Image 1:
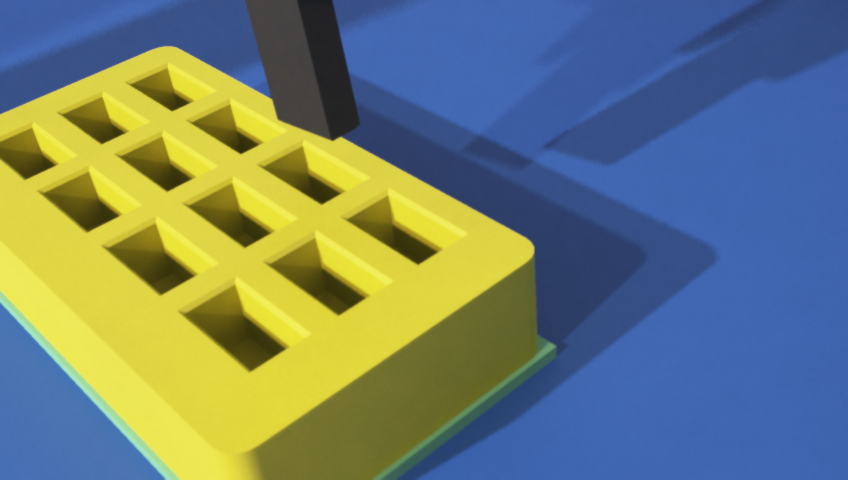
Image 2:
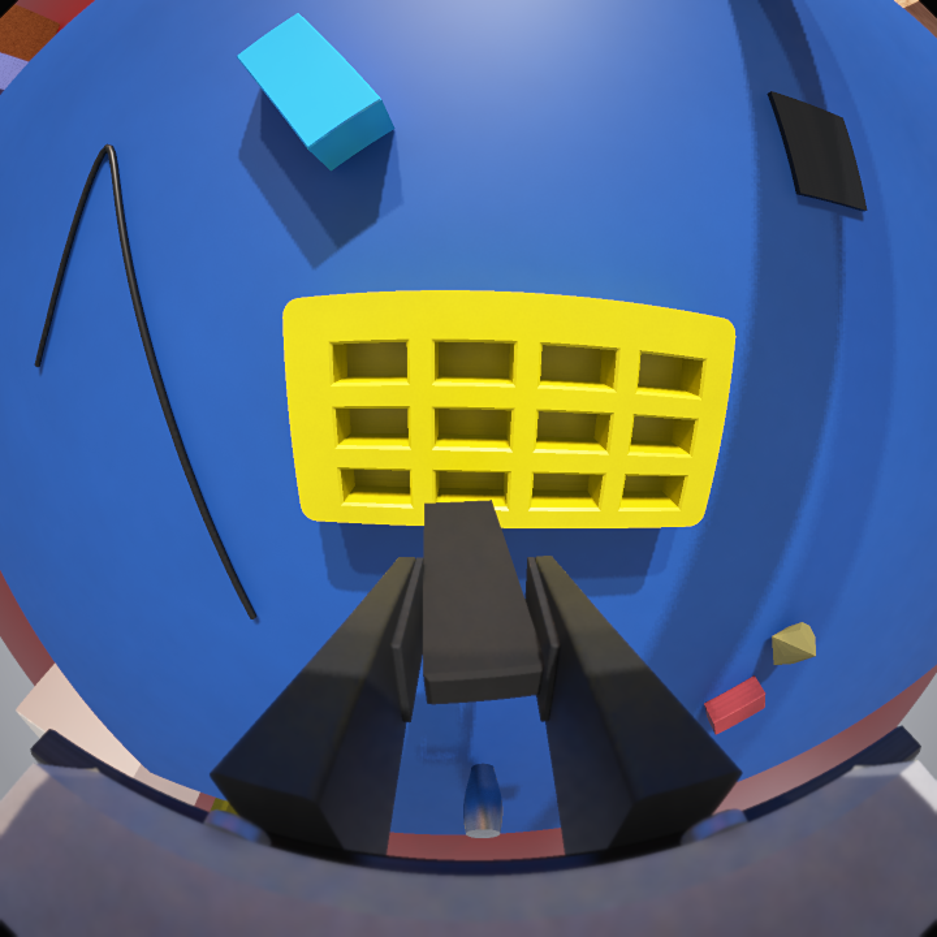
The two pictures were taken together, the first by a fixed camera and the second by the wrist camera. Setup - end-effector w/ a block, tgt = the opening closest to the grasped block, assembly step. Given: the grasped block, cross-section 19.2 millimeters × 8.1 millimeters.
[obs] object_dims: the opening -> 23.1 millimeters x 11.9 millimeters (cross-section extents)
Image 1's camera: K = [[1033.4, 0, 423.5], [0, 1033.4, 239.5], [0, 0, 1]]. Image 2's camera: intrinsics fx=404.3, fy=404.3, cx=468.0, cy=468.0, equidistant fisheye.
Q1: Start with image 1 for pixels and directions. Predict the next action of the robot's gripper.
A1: Tilt the block's tail end 3° right and 5° towards the camera, pivoting on its tip. Move the block 3.4 mm left and 2.1 mm away from the camera. Then guide it straight in.
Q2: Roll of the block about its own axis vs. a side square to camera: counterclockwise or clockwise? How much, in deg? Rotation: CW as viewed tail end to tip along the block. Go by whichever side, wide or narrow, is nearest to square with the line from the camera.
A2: counterclockwise, 32°
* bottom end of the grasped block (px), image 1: [319, 125]
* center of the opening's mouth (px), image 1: [311, 170]
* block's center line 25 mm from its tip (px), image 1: [291, 16]
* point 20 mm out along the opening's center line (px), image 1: [296, 92]
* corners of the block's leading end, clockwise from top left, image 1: [284, 122], [306, 111], [355, 128], [332, 141]
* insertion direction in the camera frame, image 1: [0.09, 0.79, 0.60]
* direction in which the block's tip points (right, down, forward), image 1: [0.17, 0.83, 0.54]
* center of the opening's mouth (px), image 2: [471, 490]
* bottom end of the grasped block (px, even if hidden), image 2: [458, 512]
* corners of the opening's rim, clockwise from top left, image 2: [434, 472], [508, 473], [506, 508], [435, 506]
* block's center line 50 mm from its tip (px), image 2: [476, 632]
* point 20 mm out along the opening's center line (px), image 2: [470, 520]
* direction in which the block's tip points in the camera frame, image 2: [-0.09, -0.35, 0.93]
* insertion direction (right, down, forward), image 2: [0.02, -0.35, 0.94]
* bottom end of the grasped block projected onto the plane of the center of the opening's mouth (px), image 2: [459, 495]
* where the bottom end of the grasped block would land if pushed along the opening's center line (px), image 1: [327, 173]
